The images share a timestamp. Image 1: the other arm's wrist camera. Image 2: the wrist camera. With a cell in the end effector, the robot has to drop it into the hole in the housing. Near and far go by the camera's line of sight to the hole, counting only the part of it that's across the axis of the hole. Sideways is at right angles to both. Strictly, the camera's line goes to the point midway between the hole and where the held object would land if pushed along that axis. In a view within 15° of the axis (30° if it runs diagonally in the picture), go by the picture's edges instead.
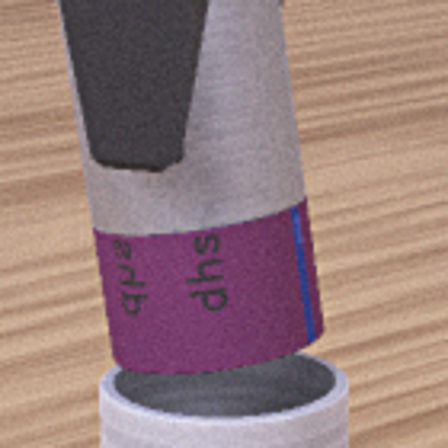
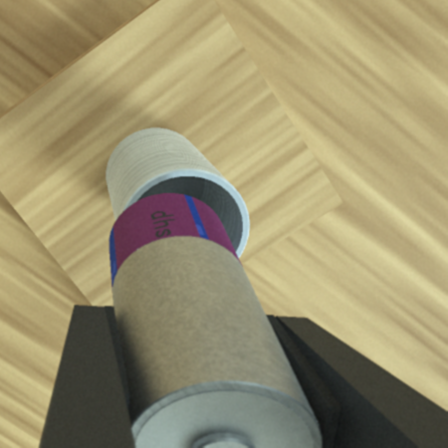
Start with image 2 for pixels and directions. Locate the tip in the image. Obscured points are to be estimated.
[165, 242]
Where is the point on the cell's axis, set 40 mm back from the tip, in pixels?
[205, 391]
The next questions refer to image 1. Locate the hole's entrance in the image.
[224, 380]
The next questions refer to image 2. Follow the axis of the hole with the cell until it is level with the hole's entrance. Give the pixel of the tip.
[163, 237]
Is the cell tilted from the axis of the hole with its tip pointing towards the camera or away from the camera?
towards
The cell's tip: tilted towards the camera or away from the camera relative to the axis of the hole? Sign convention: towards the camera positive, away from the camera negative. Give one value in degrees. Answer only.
7
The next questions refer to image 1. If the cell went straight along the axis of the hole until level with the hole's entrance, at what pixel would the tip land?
[219, 367]
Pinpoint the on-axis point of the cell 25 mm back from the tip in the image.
[189, 144]
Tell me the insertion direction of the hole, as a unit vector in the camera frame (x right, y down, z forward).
[0.01, 0.96, 0.29]
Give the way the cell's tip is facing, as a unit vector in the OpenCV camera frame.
[0.14, 0.96, 0.23]
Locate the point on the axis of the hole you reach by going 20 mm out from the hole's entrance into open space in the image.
[222, 218]
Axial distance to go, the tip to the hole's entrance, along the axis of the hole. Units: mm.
2.8 mm
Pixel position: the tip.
[219, 345]
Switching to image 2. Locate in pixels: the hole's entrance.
[184, 230]
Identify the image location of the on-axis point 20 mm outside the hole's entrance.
[207, 274]
